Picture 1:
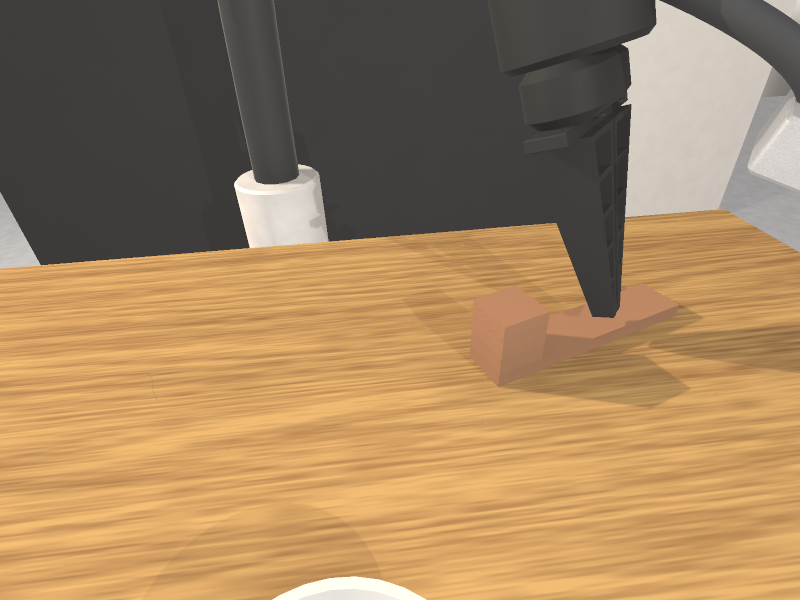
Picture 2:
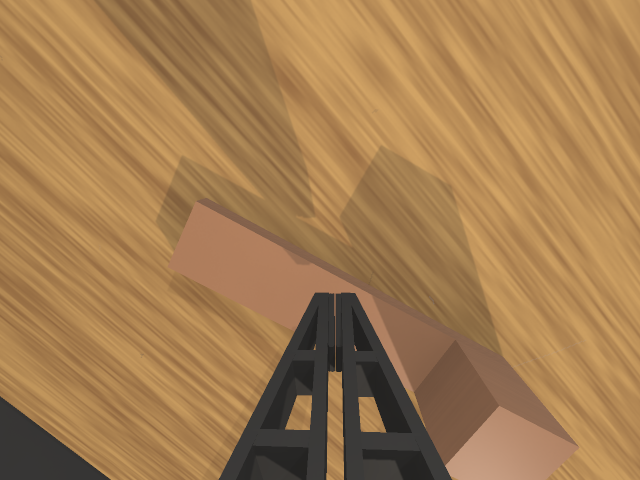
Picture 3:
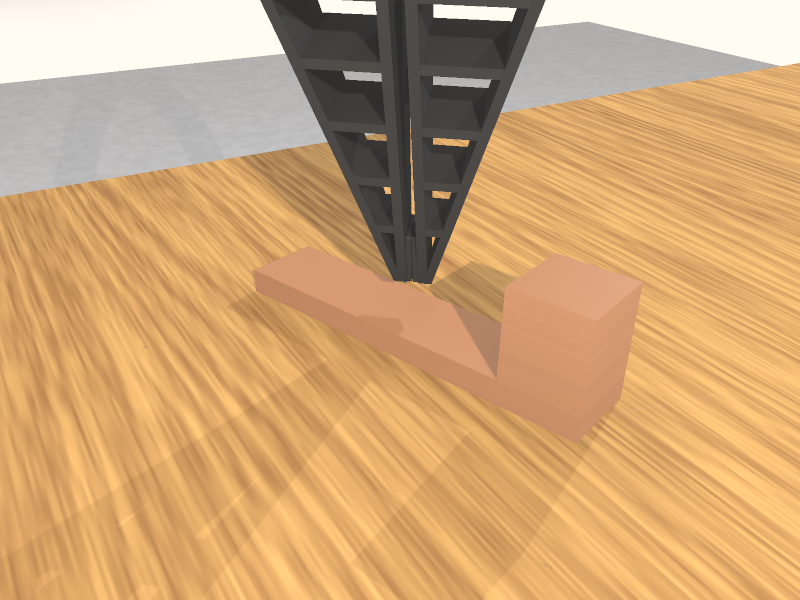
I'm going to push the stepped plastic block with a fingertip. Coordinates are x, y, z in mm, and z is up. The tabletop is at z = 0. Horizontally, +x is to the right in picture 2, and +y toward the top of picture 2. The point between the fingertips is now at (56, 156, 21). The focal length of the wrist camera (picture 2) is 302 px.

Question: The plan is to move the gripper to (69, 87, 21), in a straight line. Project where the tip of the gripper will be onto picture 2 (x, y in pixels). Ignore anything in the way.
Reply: (363, 463)

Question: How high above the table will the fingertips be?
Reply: 21 mm

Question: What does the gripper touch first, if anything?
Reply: Nothing
